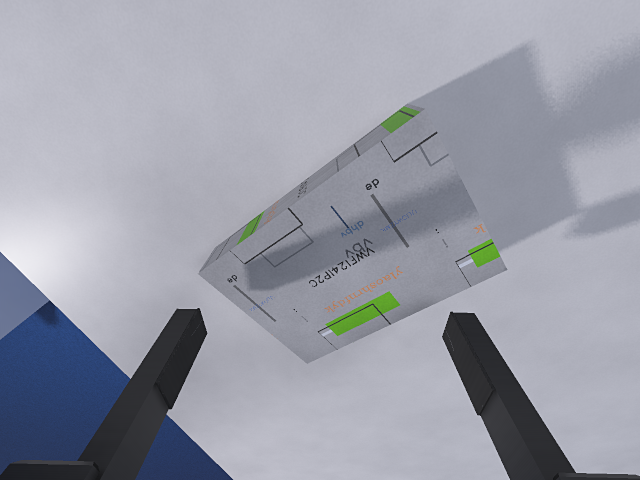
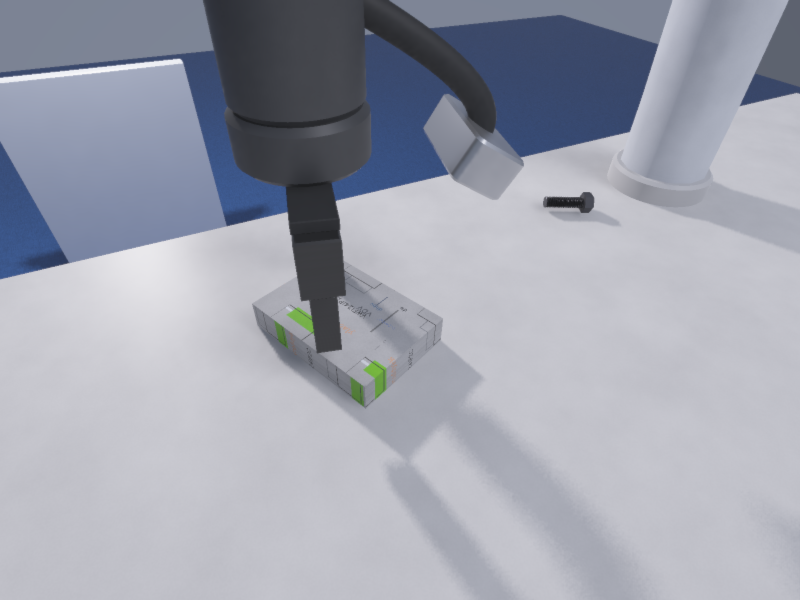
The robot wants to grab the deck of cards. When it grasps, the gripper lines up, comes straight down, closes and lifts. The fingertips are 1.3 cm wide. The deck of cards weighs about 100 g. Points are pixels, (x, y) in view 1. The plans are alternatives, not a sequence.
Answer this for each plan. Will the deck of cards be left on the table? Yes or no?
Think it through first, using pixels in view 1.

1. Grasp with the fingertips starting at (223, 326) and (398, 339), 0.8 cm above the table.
Way in: clear.
The fingers overlap it by 1.1 cm from their tips.
They meet a corner or a slope.
That's too steep for friction to hold.
Answer: Yes

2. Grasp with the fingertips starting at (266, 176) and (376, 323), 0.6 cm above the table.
Way in: clear.
The fingers overlap it by 1.3 cm from their tips.
Width at the pads: 6.9 cm
Once gripped, the pads press on it head-on.
Weight: about 100 g
Center of mass: (347, 257), 0.9 cm horizontally from the middle of where it's gripped
The pads can hold that.
Answer: No

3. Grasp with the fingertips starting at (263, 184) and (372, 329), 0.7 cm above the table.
Way in: clear.
The fingers overlap it by 1.2 cm from their tips.
Width at the pads: 7.0 cm
Once gripped, the pads press on it about 5° from head-on.
Weight: about 100 g
Center of mass: (347, 257), 1.2 cm horizontally from the middle of where it's gripped
The pads can hold that.
Answer: No

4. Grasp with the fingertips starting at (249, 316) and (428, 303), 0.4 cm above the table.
Way in: clear.
The fingers overlap it by 1.5 cm from their tips.
They meet a corner or a slope.
That's too steep for friction to hold.
Answer: Yes

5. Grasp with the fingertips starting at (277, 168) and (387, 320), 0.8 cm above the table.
Way in: clear.
The fingers overlap it by 1.2 cm from their tips.
Width at the pads: 6.9 cm
Once gripped, the pads press on it about 5° from head-on.
Weight: about 100 g
Center of mass: (347, 257), 0.3 cm horizontally from the middle of where it's gripped
The pads can hold that.
Answer: No

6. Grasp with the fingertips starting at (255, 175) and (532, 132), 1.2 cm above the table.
Way in: clear.
The fingers overlap it by 0.7 cm from their tips.
They meet a corner or a slope.
That's too steep for friction to hold.
Answer: Yes
